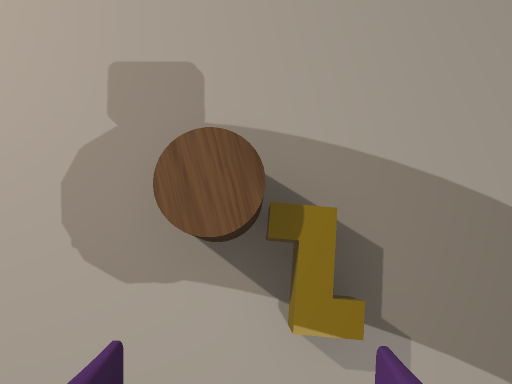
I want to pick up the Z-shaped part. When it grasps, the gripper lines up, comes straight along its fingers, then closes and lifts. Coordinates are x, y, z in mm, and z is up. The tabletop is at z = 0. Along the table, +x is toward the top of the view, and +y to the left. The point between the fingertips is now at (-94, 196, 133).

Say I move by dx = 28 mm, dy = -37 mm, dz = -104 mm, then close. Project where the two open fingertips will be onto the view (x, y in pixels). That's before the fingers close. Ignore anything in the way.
(246, 269) and (381, 272)

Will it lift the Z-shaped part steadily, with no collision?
Yes.
